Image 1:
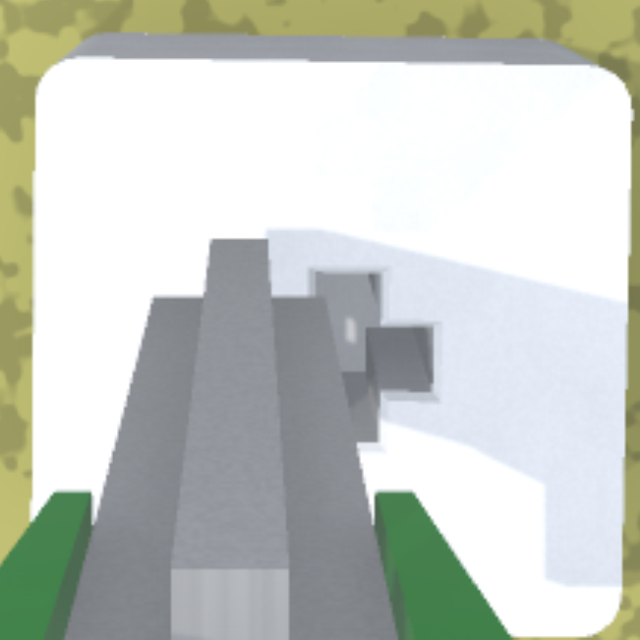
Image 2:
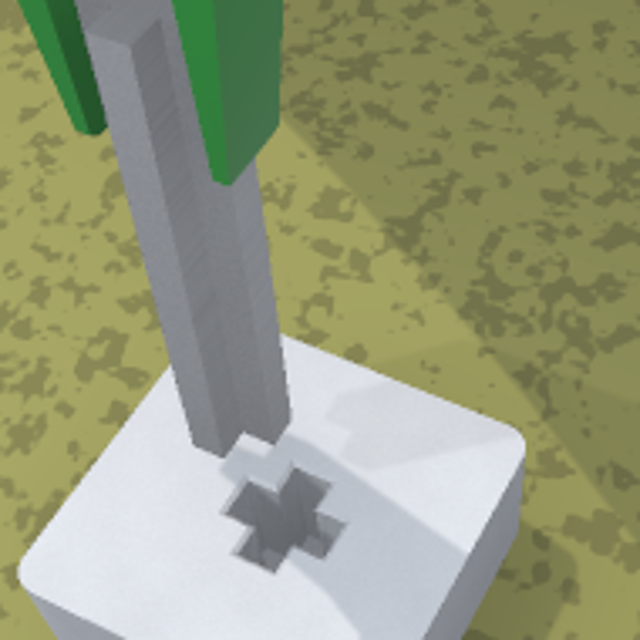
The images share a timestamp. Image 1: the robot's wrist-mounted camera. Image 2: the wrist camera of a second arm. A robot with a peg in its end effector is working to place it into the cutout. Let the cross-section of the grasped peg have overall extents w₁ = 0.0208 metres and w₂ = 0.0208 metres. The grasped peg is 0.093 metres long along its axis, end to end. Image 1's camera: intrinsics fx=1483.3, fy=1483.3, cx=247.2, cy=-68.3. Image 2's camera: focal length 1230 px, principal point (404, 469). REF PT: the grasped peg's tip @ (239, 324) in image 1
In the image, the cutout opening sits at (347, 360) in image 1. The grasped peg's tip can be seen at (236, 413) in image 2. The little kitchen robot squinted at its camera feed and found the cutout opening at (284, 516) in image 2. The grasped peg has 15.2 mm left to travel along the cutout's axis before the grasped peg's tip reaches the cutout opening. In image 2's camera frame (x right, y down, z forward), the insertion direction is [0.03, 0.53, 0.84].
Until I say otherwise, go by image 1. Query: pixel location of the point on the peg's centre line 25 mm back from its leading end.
(237, 388)

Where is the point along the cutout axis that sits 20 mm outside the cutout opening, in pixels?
(356, 414)

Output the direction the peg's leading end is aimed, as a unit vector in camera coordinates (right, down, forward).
[0.00, 0.00, 1.00]

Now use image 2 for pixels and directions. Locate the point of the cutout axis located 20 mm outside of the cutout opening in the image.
(272, 461)

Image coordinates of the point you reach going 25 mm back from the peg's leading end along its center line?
(219, 329)

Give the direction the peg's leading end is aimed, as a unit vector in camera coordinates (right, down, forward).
[0.01, 0.55, 0.83]

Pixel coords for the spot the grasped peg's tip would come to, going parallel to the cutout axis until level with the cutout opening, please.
(247, 455)

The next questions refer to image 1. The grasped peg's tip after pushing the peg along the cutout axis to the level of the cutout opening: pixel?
(241, 290)

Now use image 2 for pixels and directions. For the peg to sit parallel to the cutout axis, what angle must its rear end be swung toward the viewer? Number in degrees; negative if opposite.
1

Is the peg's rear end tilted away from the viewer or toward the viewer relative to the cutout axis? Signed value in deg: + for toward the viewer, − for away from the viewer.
-1

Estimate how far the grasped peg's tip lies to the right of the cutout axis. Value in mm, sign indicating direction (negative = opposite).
-4.3

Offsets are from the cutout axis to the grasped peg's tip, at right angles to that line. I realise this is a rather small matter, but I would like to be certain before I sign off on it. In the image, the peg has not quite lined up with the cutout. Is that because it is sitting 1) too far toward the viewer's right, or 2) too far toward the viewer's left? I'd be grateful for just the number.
2

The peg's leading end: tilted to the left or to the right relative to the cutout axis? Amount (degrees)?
2° left

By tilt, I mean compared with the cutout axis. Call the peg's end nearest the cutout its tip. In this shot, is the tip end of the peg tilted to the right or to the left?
It's tilted to the left.

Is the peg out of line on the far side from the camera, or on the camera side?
On the far side from the camera, 16.1 mm.

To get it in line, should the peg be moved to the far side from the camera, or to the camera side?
To the camera side, 16.1 mm.

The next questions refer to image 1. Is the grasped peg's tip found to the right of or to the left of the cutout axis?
Left

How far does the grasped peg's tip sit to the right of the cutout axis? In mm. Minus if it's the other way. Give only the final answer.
-13.4
